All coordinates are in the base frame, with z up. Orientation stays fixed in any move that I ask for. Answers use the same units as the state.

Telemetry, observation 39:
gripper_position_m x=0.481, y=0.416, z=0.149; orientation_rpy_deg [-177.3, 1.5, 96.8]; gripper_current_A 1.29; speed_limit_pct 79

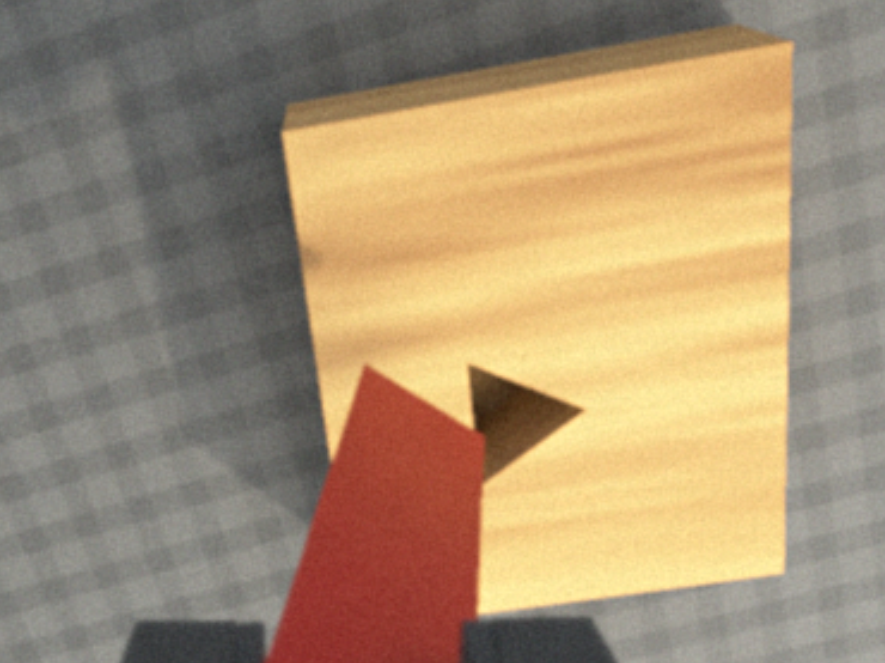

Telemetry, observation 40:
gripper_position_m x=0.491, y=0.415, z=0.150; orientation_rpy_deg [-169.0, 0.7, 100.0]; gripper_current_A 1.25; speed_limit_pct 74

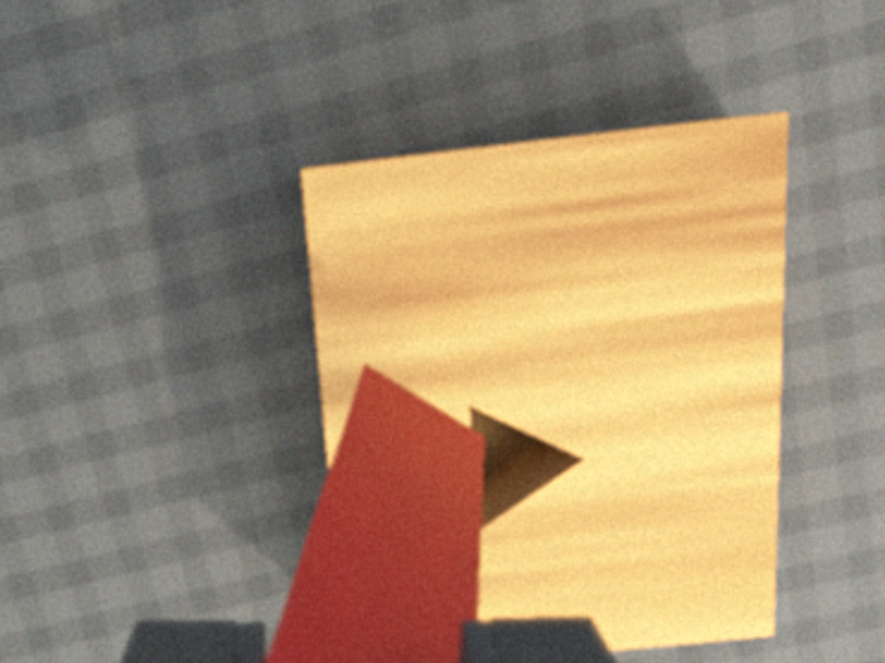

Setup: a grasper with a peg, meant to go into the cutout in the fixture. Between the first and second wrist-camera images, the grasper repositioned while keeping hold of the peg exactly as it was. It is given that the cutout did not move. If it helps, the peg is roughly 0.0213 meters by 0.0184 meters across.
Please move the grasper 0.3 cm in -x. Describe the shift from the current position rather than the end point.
x=-0.003, y=0.000, z=0.000

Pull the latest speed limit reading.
74%

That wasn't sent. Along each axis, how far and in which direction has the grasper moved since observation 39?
x=0.010, y=-0.001, z=0.001

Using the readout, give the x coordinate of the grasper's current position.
0.491
